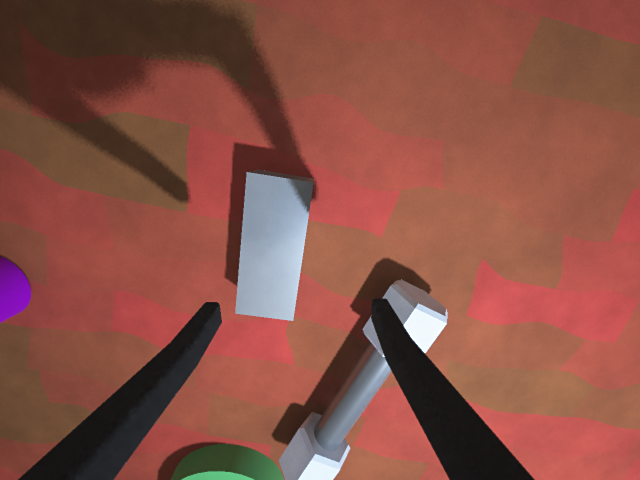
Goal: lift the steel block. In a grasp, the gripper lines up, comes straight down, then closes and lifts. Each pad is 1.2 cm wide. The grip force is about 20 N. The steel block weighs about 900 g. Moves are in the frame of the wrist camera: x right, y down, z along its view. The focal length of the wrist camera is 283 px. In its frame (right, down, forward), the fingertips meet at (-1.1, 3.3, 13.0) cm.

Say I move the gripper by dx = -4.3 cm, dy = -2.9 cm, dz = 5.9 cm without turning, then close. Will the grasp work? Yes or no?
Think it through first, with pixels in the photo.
Open fingertips: (186, 247) and (290, 245)
Their height above the table: 2.1 cm
Way in: a finger hits the steel block at (291, 241).
Answer: No

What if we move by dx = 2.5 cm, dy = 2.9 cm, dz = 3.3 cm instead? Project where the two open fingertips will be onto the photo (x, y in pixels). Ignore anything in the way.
(284, 348) and (404, 345)

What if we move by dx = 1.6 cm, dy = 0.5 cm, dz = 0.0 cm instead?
(256, 324) and (406, 321)
